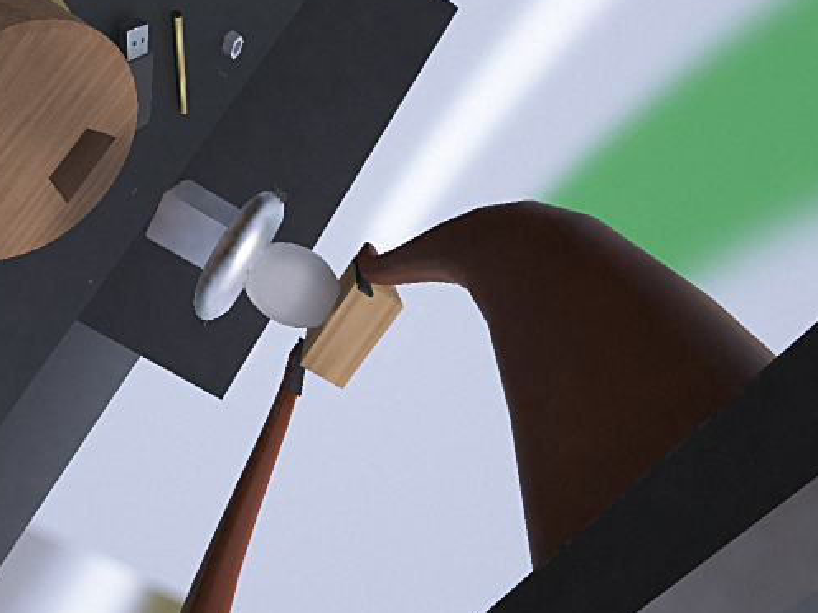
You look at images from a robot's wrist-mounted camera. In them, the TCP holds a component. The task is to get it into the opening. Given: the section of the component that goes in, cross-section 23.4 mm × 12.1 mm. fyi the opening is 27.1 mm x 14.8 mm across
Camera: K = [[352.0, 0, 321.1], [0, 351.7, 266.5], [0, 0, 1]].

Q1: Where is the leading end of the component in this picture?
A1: (164, 210)
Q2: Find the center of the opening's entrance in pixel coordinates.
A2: (81, 161)
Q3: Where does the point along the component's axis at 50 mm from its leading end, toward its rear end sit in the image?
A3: (299, 289)
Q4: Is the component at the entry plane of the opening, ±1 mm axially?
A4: no
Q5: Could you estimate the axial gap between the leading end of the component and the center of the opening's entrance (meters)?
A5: 0.0280 m
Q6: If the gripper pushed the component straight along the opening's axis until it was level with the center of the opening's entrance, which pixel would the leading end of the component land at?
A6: (83, 162)
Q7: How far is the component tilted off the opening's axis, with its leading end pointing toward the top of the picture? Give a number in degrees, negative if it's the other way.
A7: -1
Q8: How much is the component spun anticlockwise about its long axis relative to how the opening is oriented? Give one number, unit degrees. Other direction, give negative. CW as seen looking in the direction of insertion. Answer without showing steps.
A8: 25
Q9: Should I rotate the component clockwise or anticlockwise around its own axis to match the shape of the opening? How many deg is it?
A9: clockwise, 25 degrees
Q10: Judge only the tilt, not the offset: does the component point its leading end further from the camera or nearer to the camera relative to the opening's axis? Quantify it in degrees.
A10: 0 degrees
